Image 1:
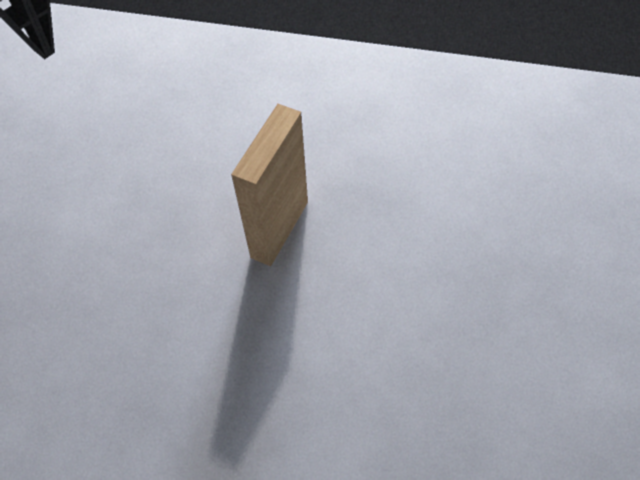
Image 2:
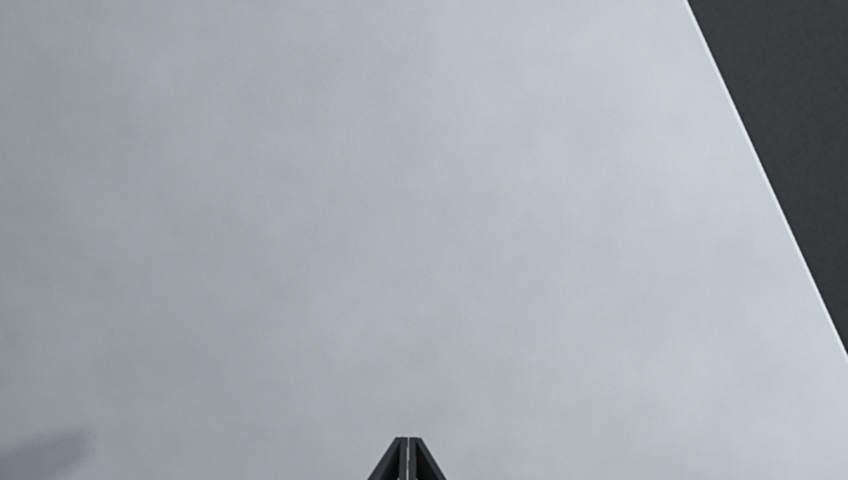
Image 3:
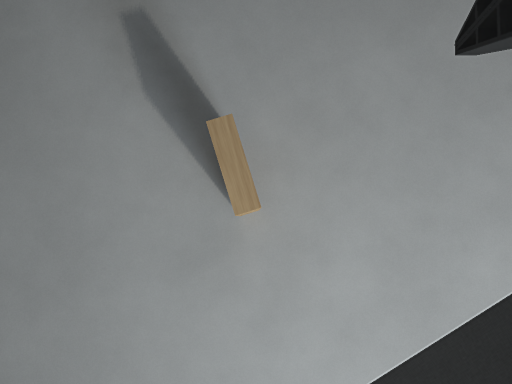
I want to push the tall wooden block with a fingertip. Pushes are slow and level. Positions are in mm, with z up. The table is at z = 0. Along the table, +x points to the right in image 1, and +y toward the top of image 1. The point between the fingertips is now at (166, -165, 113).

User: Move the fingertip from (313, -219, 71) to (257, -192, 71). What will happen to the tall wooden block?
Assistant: It starts to tip over.
